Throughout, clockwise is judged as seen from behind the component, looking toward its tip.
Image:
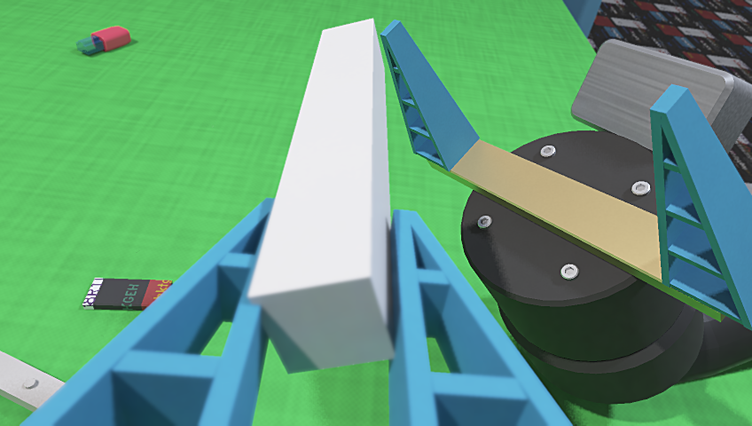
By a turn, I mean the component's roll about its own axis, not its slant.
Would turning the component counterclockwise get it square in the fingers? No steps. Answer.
no
